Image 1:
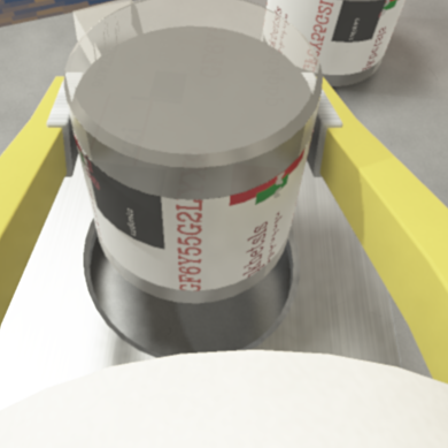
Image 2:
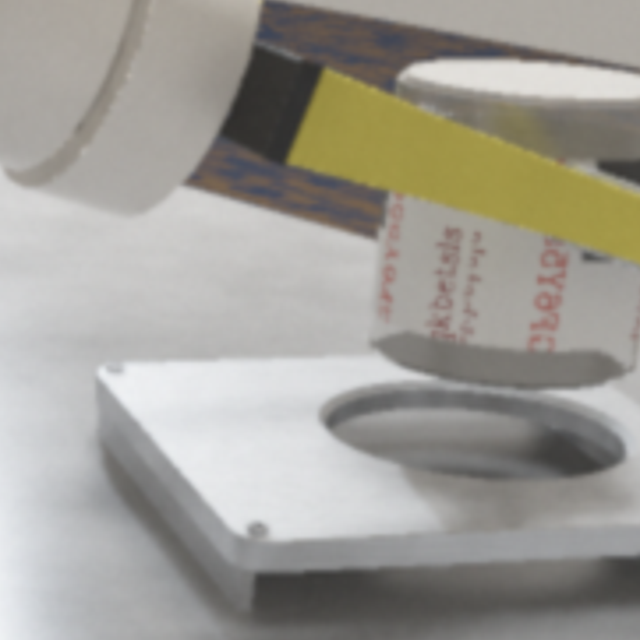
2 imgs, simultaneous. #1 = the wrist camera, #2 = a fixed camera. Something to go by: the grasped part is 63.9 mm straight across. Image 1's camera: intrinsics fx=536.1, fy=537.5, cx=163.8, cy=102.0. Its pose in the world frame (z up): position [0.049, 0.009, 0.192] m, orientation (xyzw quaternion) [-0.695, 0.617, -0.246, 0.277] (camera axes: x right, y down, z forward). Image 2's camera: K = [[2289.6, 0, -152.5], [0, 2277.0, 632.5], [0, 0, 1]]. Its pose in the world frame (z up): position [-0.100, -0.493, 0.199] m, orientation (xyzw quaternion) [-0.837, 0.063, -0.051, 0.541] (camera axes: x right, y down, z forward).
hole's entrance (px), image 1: (190, 249)
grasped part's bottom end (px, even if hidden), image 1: (192, 213)
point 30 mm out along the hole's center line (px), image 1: (194, 203)
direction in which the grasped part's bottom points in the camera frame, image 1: [0.04, 0.71, 0.70]
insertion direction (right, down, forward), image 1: [0.00, 0.69, 0.73]
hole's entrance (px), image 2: (475, 427)
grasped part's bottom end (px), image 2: (498, 357)
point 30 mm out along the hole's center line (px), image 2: (491, 309)
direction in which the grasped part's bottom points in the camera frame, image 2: [-0.04, 0.93, 0.37]
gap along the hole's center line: 17.5 mm
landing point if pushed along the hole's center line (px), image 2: (489, 425)
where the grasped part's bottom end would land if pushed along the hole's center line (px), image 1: (190, 239)

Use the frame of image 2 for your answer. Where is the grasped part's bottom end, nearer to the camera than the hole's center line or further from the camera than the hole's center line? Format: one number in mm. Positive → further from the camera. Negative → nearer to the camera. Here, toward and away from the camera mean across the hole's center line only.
2.2

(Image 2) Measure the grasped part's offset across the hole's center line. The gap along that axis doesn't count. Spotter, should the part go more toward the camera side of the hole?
Yes

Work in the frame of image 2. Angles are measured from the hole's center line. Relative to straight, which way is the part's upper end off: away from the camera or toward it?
Its upper end is off away from the camera.

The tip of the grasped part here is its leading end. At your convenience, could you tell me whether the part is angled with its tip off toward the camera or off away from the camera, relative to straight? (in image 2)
Toward
